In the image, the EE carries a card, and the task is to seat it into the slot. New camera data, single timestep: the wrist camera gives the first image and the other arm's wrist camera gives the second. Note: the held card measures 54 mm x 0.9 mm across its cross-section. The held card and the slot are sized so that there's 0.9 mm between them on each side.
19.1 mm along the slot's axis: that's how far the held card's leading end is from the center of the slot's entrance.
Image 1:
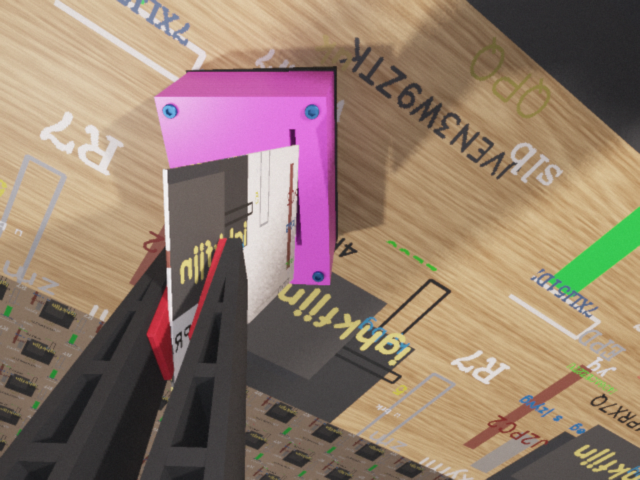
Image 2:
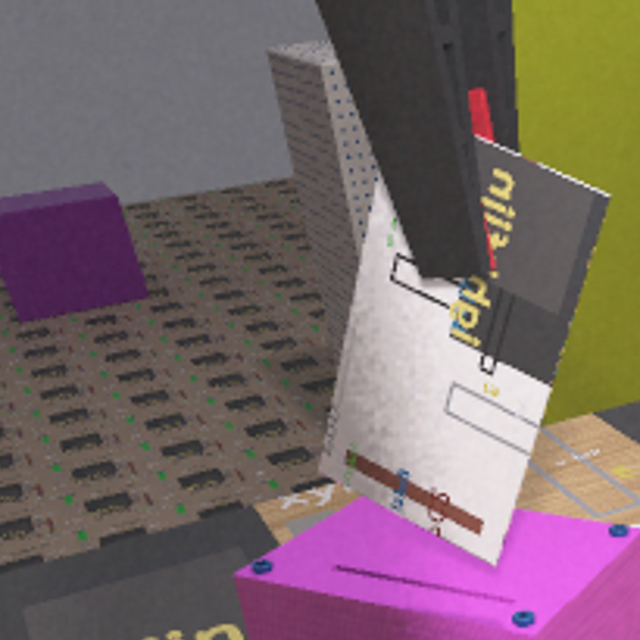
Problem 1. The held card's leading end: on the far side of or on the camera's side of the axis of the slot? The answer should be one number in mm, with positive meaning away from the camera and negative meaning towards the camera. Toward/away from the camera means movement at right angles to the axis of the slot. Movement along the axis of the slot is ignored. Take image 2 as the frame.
-1.9
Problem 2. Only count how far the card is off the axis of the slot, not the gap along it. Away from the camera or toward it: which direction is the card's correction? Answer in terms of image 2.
Away from the camera.
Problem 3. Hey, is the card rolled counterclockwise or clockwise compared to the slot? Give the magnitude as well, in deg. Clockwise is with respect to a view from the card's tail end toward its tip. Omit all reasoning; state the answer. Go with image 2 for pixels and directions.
1° clockwise
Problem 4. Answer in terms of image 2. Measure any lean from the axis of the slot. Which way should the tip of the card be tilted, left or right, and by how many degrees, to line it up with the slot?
Right, 21 degrees
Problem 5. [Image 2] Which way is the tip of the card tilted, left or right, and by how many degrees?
Left, 21 degrees
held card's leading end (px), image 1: [295, 214]
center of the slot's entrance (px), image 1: [295, 191]
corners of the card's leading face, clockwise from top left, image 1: [296, 148], [299, 148], [293, 275], [291, 275]
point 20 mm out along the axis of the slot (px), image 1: [288, 215]
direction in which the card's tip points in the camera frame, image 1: [0.28, -0.25, 0.93]
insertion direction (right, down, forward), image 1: [0.10, -0.55, 0.83]
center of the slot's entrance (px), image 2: [421, 583]
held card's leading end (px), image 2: [405, 518]
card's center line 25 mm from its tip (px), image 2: [429, 423]
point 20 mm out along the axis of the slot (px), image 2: [410, 511]
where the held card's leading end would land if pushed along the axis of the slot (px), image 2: [415, 587]
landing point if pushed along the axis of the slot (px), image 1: [301, 192]
